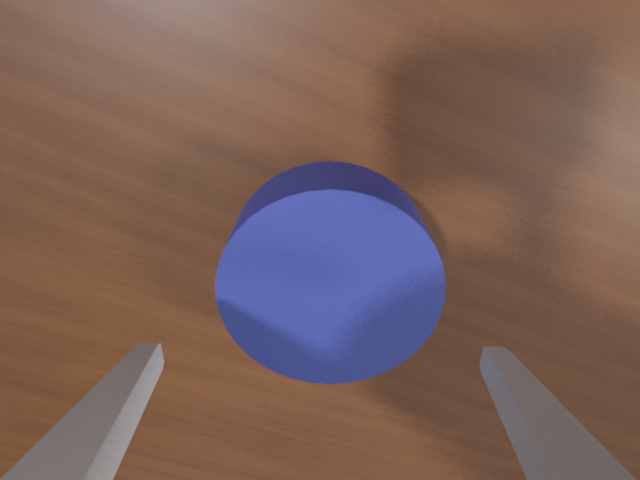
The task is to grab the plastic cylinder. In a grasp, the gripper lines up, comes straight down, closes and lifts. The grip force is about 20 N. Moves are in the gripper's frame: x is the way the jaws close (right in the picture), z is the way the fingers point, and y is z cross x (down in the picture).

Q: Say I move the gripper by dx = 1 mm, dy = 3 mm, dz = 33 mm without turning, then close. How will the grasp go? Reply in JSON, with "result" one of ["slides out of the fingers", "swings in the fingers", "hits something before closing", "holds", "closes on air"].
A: {"result": "holds"}

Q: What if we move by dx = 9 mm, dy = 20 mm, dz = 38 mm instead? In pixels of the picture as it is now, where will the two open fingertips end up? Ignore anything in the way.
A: [243, 319] and [457, 321]

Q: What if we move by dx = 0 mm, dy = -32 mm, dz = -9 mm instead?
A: [110, 227] and [536, 230]

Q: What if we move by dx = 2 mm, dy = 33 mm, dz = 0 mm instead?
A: [191, 461] and [465, 464]
